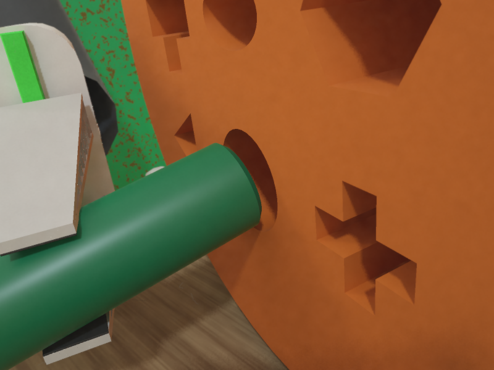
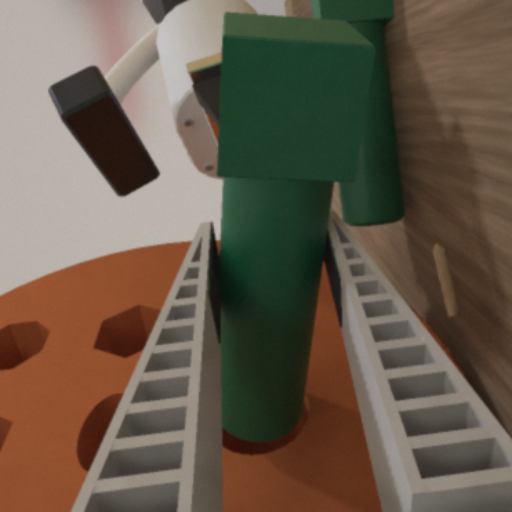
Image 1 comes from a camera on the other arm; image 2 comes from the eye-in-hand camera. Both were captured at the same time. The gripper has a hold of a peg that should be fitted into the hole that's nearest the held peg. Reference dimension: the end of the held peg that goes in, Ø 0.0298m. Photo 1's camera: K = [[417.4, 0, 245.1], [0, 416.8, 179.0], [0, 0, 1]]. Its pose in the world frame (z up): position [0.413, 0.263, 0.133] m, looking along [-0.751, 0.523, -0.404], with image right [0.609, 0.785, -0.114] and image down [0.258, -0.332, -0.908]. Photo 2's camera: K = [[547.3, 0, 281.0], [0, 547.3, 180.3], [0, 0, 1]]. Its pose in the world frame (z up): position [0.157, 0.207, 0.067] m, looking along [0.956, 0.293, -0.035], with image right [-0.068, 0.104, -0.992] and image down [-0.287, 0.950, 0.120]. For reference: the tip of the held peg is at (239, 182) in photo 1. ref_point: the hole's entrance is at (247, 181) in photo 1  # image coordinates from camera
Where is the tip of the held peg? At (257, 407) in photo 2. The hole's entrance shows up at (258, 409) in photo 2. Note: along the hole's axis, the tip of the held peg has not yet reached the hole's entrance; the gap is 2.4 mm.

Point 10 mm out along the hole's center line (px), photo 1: (220, 190)
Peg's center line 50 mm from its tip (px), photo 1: (91, 260)
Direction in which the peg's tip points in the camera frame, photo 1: [0.83, -0.45, 0.32]
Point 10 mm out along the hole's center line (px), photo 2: (254, 388)
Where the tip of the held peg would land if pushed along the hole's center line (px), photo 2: (258, 413)
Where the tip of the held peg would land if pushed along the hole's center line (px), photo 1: (245, 179)
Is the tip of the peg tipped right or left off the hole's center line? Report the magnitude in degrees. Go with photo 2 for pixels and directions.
Left, 10°
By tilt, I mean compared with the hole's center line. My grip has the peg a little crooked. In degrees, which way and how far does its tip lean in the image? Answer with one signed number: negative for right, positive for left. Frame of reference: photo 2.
10°
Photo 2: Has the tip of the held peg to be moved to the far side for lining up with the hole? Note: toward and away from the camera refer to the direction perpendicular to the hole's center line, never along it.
Yes
